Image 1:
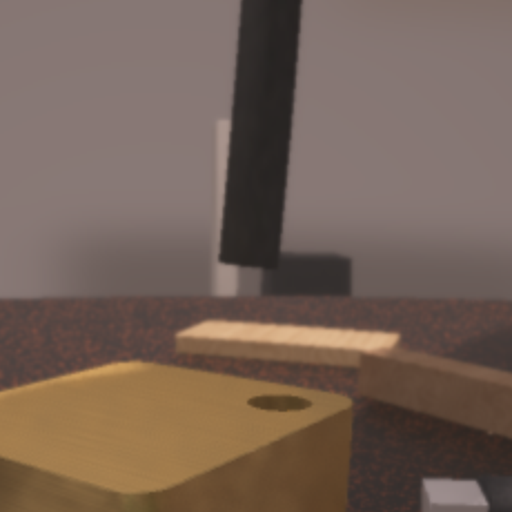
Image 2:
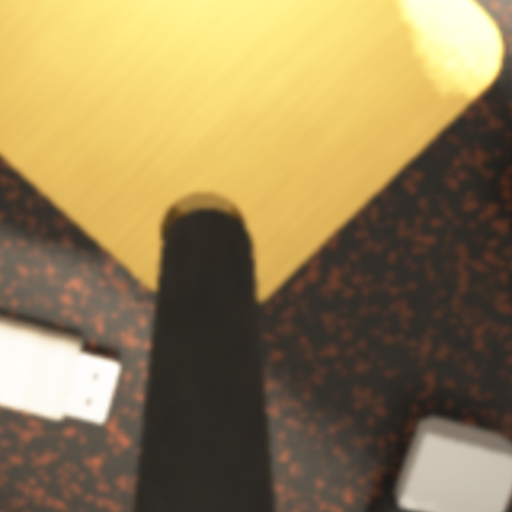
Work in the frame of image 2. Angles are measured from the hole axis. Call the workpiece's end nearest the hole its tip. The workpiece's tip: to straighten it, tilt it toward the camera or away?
Away, by 5°.

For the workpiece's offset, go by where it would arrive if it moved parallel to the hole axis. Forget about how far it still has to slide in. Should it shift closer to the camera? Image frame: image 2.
No

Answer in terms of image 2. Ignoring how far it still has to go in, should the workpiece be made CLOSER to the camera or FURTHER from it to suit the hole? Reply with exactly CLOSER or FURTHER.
FURTHER

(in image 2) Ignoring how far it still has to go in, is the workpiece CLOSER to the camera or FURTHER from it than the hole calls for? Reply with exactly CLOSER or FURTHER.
CLOSER
